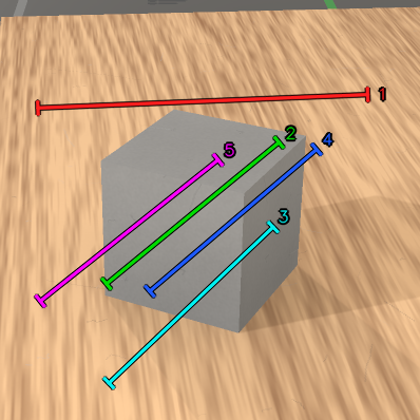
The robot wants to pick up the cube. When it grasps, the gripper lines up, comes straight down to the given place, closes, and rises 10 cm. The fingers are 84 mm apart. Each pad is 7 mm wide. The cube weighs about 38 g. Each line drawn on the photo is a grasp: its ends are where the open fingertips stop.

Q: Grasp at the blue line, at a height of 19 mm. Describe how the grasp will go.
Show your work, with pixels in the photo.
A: Open fingertips: [149, 291] and [316, 149]
Way in: clear.
The fingers overlap it by 16 mm from their tips.
Width at the pads: 34 mm
Once gripped, the pads press on it head-on.
Weight: about 38 g
Center of mass: [204, 216], 9 mm horizontally from the middle of where it's gripped
The pads can hold that.
Answer: It's held firmly, and lifts cleanly.
